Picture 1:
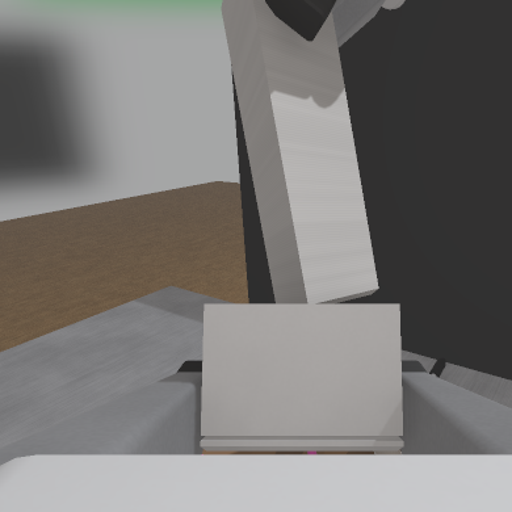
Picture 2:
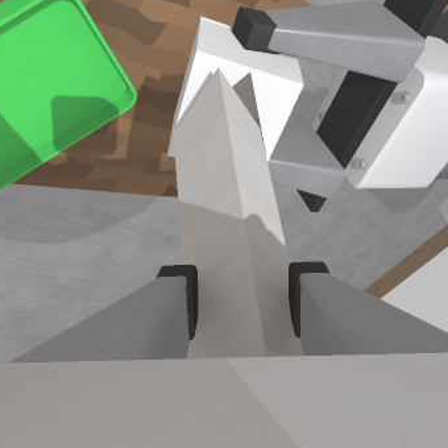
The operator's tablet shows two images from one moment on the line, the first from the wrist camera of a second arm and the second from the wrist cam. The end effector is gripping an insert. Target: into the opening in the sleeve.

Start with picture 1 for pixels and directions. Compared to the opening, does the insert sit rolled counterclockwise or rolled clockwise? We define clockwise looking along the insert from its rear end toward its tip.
Counterclockwise

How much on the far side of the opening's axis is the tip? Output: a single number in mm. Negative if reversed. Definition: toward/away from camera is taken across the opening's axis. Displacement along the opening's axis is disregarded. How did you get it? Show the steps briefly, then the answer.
Picture 1: tip at [321, 304], opening at [301, 314]
Picture 2: tip at [217, 108], opening at [231, 122]
Let g be the gap along the axis, d the offset away from picture 1's camera, and s the offset to the right in picture 1
s ≈ 5.1 mm
In picture 1 it looks 2.6 mm out along the axis: 0.99 g - 0.12 d = 2.6
In picture 2 it looks -4.7 mm across the axis (right is positive): -0.94 d + 0.34 s = -4.7
Solving: g = 3.5 mm, d = 6.8 mm
So: 6.8

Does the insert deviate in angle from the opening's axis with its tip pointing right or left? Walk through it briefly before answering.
Tip at [321, 304]
50 mm back along its center line: [287, 112]
If it were straight, that would be at [320, 125]
The difference has a component of 32.6 px left
At about 3.75 px/mm, that's 32.6 / 3.75 = 8.7 mm
Its rear end leans asin(8.7 / 50) = 10° that way, so its tip points right
So: Right

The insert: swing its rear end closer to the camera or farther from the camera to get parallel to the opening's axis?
Farther
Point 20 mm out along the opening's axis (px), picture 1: [301, 235]
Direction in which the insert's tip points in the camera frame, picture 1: [0.18, 0.98, 0.07]
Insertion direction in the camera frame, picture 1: [0.00, 0.99, -0.12]
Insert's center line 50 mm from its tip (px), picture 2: [236, 238]
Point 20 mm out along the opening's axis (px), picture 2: [231, 156]
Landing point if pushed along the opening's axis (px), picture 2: [217, 103]
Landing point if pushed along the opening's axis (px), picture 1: [321, 317]
